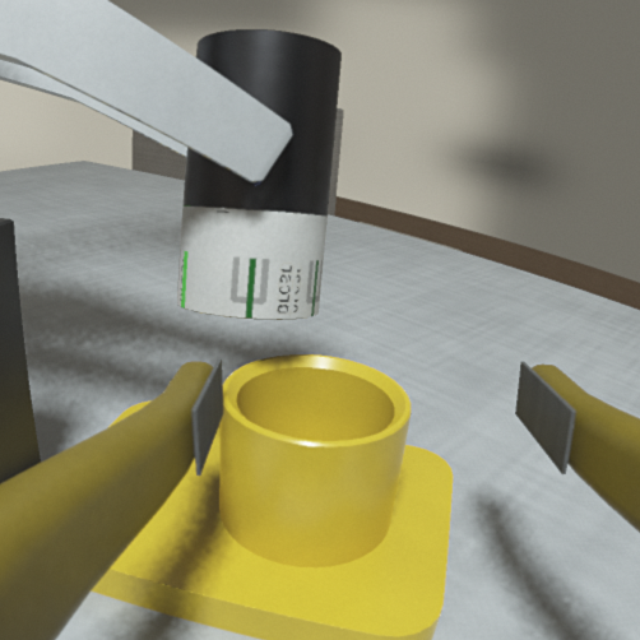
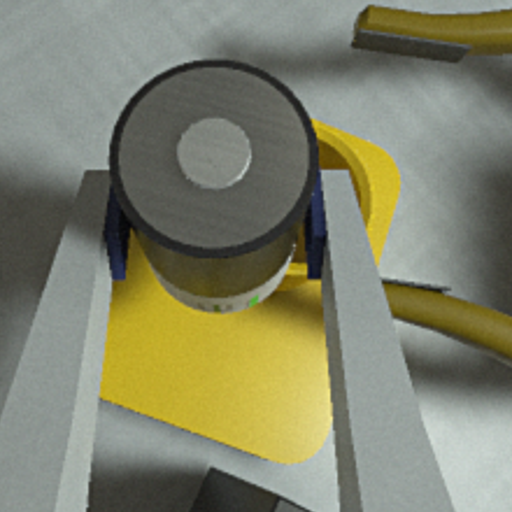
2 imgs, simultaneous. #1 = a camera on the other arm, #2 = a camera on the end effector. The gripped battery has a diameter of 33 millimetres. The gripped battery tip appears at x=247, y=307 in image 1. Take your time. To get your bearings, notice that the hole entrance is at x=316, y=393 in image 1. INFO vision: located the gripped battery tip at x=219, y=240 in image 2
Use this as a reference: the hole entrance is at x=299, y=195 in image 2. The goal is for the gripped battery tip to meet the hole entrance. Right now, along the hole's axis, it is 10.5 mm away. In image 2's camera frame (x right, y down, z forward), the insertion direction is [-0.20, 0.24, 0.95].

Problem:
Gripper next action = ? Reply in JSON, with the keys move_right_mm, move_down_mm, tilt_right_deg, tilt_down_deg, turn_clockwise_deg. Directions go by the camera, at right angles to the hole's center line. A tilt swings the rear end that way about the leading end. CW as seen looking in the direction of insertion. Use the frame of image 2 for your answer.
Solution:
{"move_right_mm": 22.0, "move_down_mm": -14.3, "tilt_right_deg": 12, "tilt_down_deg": 2, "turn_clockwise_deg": 0}
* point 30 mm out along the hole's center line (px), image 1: x=329, y=255
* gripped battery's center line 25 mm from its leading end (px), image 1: x=256, y=200
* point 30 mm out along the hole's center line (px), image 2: x=338, y=162
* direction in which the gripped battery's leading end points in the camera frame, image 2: [0.00, 0.28, 0.96]
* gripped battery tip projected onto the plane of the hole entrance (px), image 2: x=211, y=248
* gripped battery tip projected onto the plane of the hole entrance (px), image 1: x=246, y=349

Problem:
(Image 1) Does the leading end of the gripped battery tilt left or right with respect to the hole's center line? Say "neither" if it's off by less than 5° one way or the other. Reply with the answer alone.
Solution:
neither

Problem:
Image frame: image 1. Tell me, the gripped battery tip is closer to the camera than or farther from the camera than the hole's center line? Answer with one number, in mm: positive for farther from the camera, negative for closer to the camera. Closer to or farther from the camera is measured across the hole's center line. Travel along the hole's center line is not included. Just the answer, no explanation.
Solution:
20.5

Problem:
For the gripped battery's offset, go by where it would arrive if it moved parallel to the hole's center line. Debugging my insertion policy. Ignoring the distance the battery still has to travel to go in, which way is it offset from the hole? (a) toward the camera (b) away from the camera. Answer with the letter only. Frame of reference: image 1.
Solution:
b
